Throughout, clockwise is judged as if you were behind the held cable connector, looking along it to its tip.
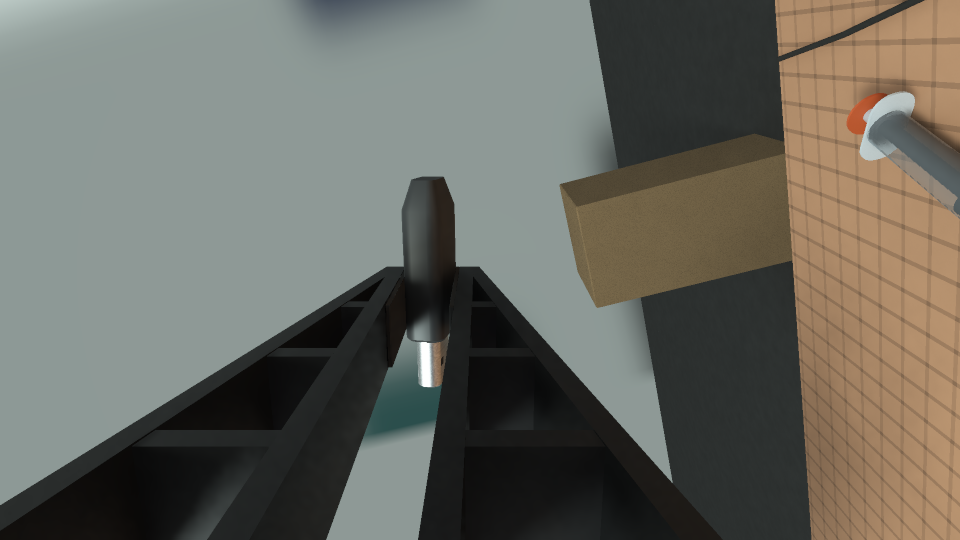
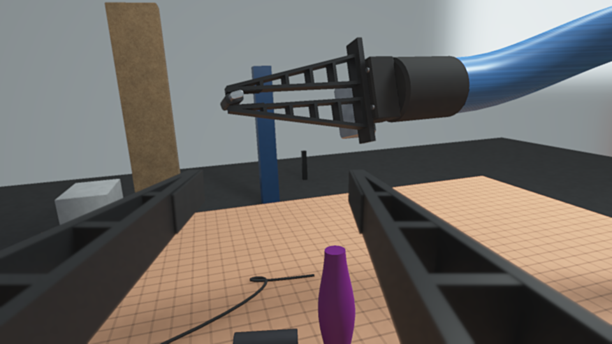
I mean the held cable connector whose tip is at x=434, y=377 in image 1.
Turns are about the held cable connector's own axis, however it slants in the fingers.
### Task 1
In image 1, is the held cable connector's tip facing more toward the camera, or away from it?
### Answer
Away

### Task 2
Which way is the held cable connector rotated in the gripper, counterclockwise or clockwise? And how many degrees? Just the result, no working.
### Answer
Clockwise, 13 deg
